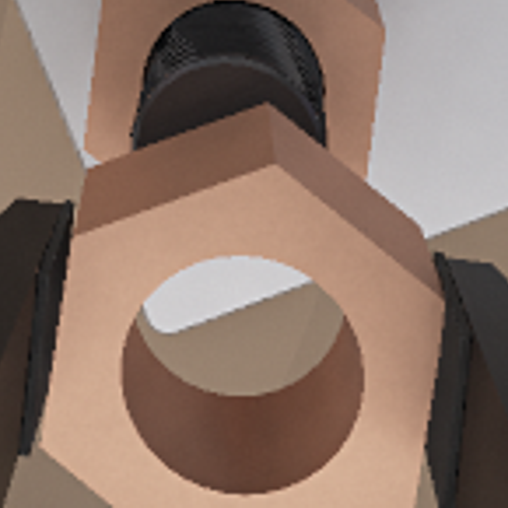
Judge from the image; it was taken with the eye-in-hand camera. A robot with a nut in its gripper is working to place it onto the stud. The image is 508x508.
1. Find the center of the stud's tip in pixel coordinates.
[228, 155]

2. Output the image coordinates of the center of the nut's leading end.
[237, 290]

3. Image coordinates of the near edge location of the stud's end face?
[233, 64]

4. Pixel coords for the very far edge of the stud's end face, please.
[222, 246]

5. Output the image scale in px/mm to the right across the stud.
8.5

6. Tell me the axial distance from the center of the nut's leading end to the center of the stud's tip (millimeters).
5.2 mm

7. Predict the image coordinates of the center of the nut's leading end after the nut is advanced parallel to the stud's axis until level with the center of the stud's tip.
[238, 272]

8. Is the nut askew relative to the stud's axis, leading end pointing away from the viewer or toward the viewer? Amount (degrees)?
toward, 1°

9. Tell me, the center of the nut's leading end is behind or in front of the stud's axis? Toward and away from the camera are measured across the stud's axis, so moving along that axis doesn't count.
behind

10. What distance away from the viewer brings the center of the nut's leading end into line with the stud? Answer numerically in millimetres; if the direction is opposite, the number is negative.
-13.7

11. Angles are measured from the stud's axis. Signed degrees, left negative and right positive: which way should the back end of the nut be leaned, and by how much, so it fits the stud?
-2°

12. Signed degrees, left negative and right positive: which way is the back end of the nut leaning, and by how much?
+2°
